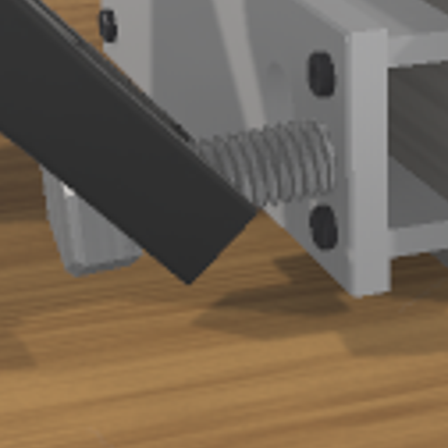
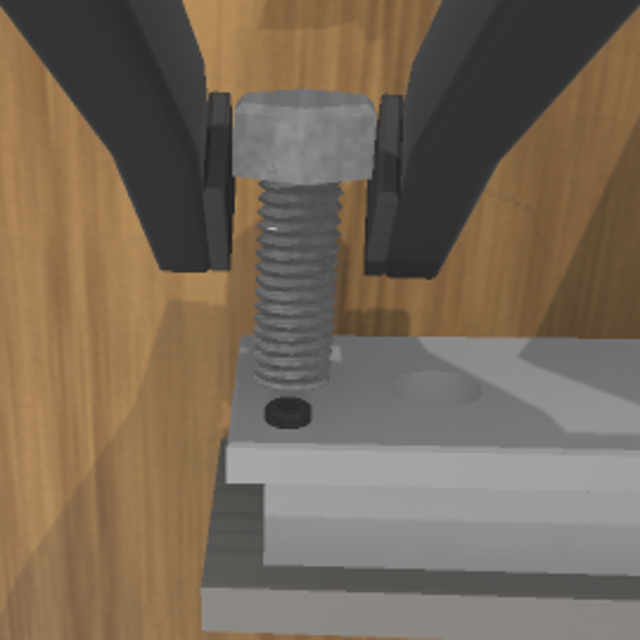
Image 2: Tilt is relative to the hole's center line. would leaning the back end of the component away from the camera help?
no
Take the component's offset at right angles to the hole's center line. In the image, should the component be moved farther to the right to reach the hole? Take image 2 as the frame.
Yes
